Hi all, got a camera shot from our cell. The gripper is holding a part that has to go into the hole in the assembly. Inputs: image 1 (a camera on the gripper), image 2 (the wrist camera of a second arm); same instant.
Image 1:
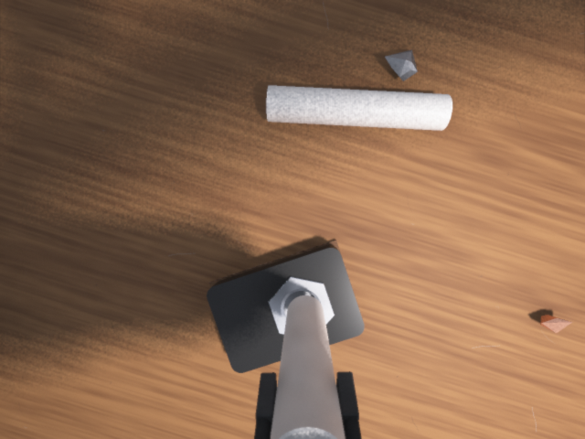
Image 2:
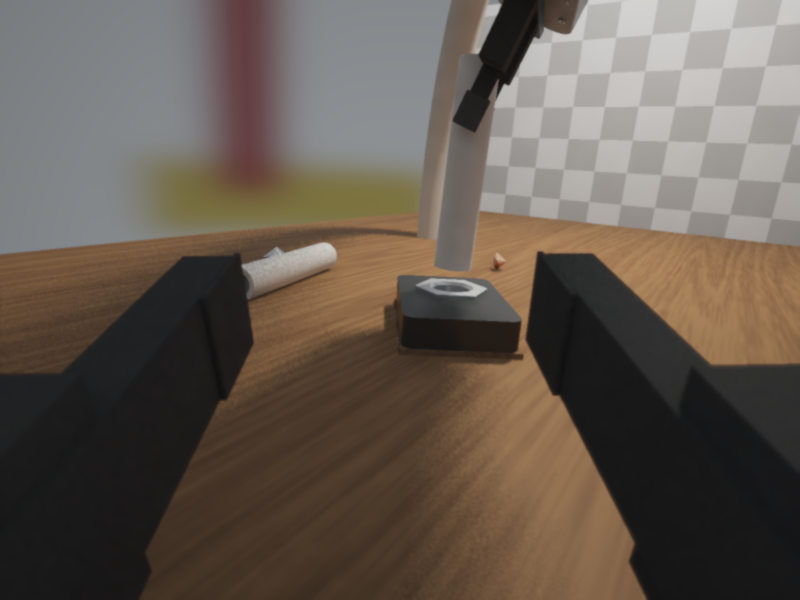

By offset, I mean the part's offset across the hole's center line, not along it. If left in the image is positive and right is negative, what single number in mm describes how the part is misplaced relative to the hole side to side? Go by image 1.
-3 mm
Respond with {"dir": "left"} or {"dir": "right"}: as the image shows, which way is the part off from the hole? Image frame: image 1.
{"dir": "right"}
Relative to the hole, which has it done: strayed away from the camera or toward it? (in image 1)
toward
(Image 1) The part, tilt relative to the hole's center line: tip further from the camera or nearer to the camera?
Nearer
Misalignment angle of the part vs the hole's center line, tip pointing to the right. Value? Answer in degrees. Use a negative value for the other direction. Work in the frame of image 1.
0
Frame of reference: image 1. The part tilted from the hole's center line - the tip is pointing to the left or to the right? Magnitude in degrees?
0°
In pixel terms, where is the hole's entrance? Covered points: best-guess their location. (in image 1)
(301, 308)
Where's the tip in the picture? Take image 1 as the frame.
(305, 313)
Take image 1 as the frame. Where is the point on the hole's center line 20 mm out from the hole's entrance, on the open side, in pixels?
(300, 318)
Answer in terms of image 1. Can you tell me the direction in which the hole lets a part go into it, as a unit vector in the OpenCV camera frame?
[0.02, -0.06, 1.00]
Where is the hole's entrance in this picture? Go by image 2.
(451, 286)
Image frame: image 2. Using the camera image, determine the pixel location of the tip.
(452, 267)
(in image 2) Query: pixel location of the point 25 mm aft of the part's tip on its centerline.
(457, 227)
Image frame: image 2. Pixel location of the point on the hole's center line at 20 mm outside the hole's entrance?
(454, 255)
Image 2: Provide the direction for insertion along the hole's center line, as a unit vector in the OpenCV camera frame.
[-0.06, 0.96, 0.28]
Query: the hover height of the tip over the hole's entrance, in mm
12 mm
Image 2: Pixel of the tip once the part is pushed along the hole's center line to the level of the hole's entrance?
(450, 285)
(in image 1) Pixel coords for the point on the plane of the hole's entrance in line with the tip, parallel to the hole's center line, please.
(305, 307)
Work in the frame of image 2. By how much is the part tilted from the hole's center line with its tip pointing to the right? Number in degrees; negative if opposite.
-3
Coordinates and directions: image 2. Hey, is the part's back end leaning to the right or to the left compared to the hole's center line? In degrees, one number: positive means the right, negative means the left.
3
